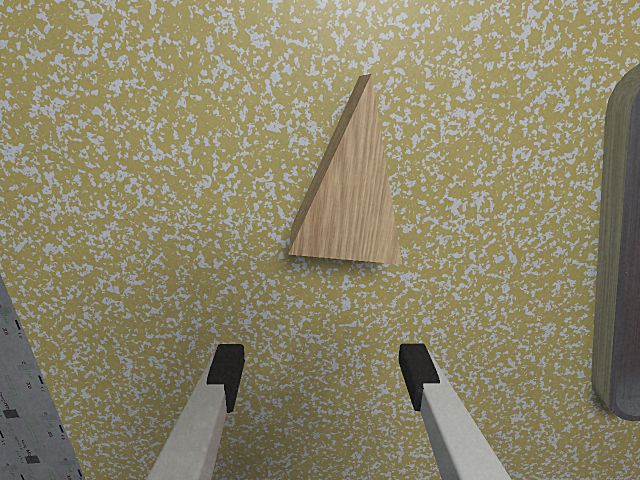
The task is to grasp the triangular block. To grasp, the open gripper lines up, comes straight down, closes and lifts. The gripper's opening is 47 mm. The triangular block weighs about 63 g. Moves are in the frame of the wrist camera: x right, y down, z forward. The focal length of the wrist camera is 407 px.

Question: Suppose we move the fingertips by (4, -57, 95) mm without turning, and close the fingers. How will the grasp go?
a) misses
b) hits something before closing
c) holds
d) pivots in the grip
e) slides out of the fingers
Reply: b
